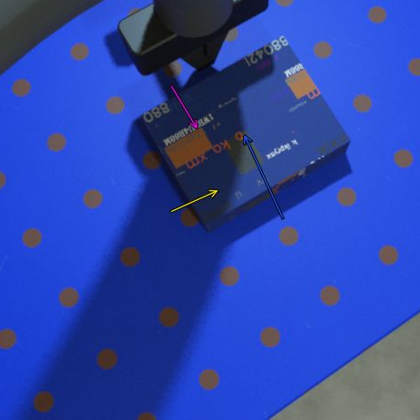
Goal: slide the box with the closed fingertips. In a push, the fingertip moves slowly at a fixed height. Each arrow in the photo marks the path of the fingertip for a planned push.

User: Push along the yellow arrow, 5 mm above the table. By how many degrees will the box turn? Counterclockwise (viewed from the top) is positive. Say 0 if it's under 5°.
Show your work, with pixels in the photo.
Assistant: The push goes from (171, 211) to (216, 190).
In the photo, it goes mostly right.
The center of mass is at (245, 134). Projected to the push's height, it's at (245, 139).
The push's line passes below the center of mass.
Pushing right, below the center of mass, turns it counterclockwise.
Answer: 10
